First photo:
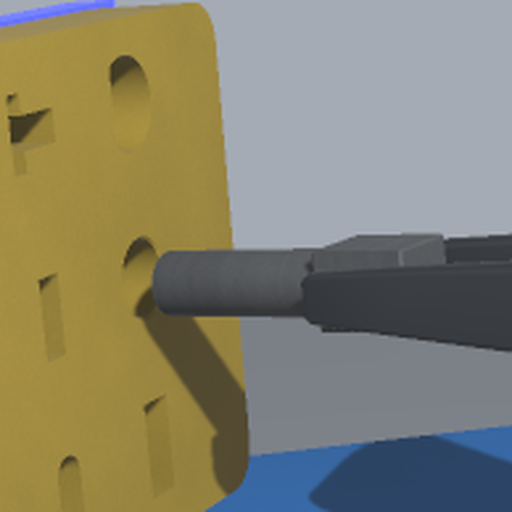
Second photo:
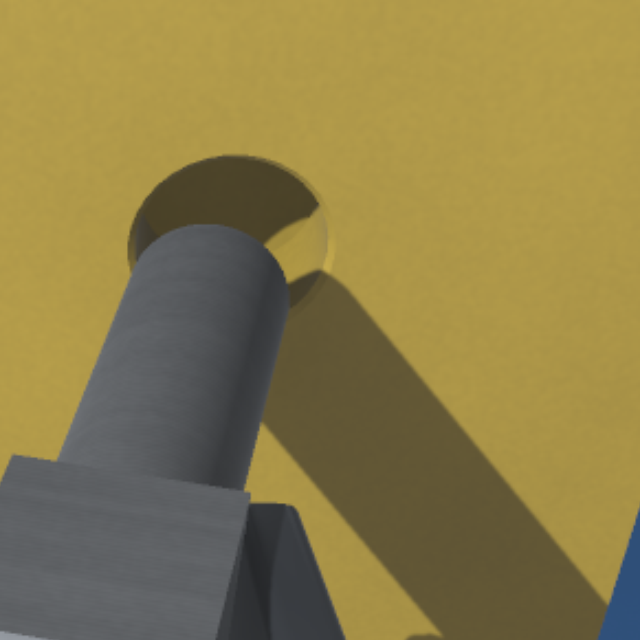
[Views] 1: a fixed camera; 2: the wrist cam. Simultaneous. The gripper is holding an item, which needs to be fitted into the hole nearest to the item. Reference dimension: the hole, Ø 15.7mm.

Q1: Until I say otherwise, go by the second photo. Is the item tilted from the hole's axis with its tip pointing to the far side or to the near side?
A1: Far side

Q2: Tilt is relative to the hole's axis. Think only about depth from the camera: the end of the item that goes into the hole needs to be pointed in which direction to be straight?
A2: Toward the camera

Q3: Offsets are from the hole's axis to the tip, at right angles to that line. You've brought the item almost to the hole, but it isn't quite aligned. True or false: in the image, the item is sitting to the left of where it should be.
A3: True

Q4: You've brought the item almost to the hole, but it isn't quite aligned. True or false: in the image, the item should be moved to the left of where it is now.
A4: False

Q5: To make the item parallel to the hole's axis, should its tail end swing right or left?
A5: Right

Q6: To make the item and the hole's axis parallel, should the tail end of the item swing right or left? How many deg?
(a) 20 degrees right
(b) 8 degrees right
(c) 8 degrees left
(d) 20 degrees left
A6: b

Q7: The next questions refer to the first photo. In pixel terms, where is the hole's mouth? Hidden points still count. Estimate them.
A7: [143, 278]

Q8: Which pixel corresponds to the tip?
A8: [172, 283]

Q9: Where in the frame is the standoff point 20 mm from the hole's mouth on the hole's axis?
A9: [233, 280]

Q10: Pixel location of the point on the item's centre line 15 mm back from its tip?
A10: [234, 283]

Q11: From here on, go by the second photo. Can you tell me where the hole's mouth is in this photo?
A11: [230, 249]

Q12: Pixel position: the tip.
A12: [207, 298]

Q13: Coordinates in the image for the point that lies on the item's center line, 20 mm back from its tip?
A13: [167, 424]

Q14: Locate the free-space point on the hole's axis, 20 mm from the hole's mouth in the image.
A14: [234, 381]

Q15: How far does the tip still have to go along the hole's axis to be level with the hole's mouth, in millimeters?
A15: 7.5 mm

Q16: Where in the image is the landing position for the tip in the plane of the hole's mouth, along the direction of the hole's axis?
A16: [207, 252]

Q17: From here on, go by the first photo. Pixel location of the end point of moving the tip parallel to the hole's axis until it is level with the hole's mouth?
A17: [139, 282]
